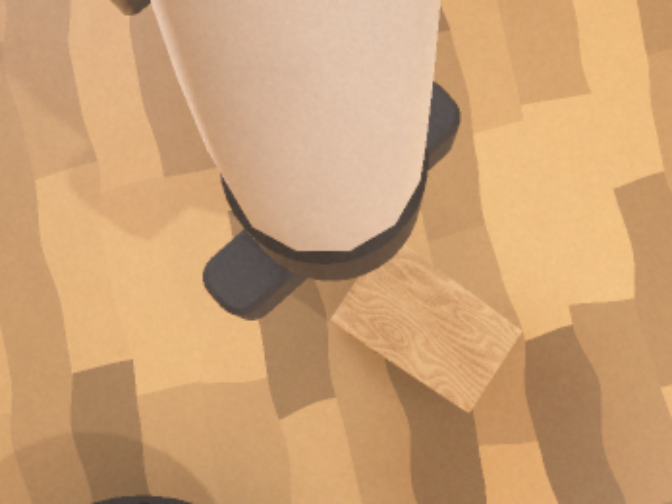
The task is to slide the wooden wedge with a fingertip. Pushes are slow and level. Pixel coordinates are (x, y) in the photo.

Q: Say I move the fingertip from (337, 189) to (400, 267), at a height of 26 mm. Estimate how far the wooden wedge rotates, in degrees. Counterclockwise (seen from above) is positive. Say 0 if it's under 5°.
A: -12
